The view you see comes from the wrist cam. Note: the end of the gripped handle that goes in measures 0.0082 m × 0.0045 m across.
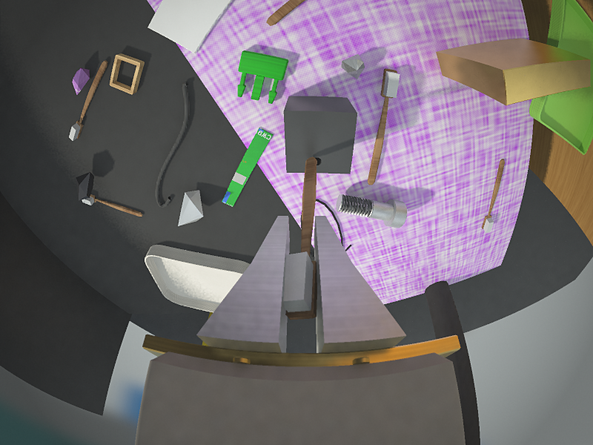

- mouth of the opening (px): (314,161)
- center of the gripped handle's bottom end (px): (311,158)
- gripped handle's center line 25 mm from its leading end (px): (310,176)
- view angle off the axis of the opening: 29 degrees
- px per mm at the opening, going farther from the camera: 1.1
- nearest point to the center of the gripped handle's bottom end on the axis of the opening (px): (314,163)
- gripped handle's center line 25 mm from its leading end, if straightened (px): (311,176)
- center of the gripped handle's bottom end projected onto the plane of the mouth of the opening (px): (311,157)
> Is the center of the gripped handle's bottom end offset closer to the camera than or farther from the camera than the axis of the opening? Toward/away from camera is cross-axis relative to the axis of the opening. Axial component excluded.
closer
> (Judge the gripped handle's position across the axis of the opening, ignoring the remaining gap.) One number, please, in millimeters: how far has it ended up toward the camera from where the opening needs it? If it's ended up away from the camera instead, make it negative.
+3.7 mm
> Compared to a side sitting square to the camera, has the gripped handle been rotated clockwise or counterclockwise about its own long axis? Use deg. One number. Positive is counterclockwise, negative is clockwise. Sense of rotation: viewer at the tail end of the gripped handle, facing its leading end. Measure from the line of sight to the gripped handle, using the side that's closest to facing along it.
20
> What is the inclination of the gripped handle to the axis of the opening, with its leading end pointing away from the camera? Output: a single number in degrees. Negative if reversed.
0
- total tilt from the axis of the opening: 2 degrees
